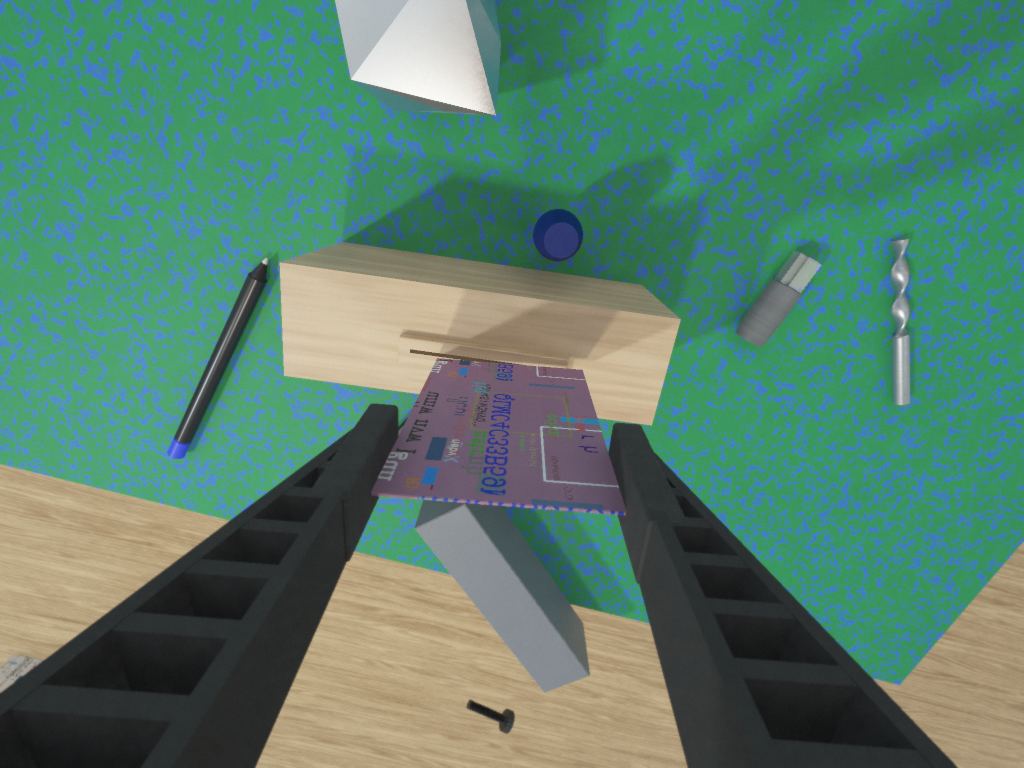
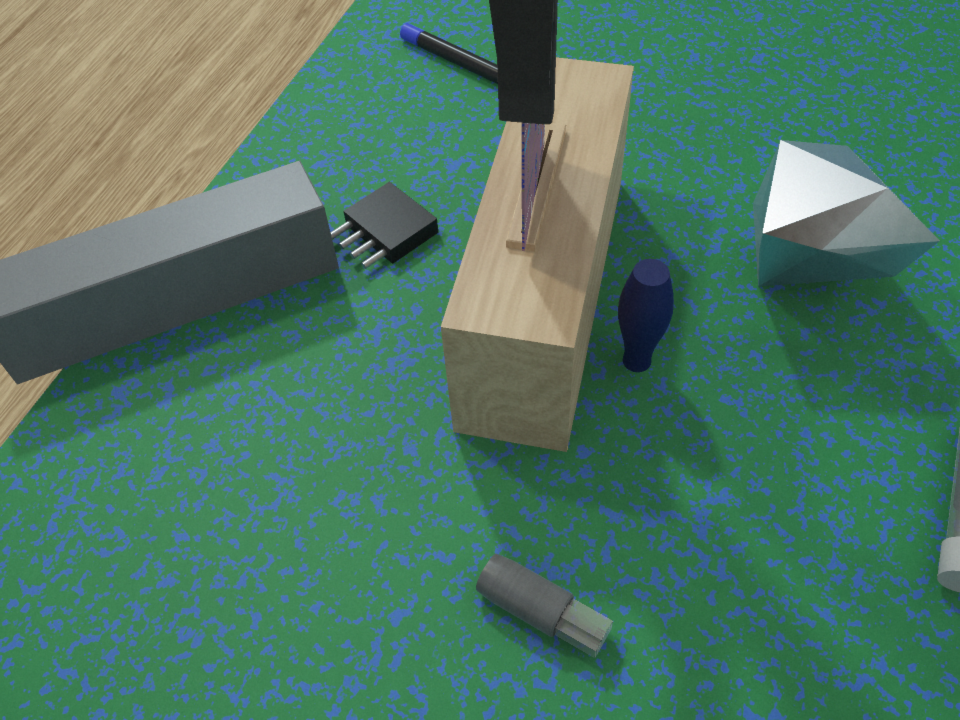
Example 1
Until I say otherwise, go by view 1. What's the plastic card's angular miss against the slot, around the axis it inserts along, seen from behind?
3.5 degrees counterclockwise

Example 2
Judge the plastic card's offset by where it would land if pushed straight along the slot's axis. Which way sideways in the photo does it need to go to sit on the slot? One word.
left

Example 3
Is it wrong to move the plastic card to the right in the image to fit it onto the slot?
Yes

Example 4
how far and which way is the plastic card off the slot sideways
10 mm right
